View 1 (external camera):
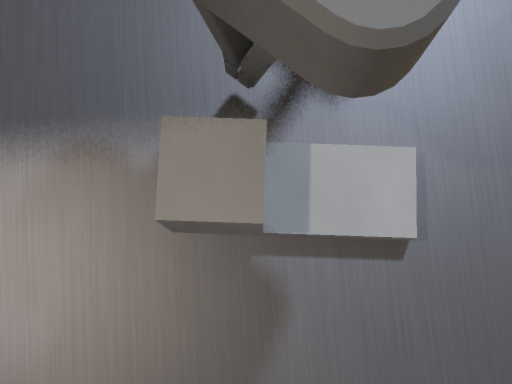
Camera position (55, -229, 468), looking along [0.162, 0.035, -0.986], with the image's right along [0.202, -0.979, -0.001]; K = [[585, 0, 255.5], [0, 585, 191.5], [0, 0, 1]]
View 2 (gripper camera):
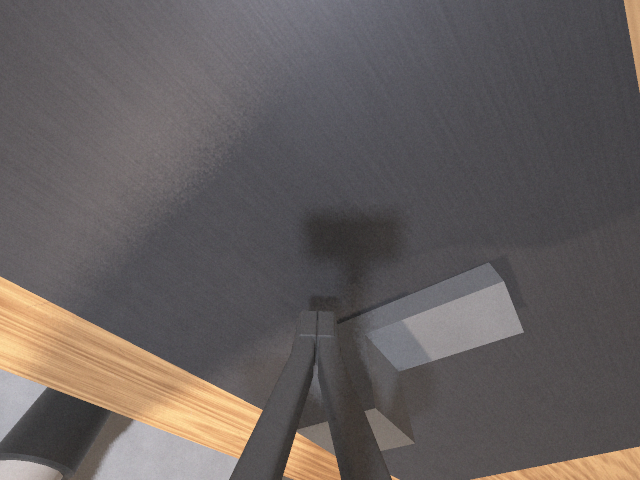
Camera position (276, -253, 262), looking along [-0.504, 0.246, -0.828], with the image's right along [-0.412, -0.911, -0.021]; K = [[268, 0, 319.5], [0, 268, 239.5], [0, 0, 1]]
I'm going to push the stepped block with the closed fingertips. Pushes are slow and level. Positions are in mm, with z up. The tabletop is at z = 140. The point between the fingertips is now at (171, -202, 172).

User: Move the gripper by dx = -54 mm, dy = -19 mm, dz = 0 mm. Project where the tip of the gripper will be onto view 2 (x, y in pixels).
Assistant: (382, 371)

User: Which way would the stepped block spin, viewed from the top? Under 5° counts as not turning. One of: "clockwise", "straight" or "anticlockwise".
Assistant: clockwise

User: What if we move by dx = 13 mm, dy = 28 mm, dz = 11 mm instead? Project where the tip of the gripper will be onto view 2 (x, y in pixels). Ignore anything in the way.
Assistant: (254, 342)

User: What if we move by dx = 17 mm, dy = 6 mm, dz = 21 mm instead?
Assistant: (287, 346)

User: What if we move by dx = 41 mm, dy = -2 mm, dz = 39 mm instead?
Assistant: (266, 350)

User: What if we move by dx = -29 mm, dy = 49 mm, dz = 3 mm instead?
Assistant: (264, 377)

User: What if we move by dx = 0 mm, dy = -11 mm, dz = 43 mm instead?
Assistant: (339, 412)

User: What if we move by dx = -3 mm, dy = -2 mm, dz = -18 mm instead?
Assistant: (323, 302)
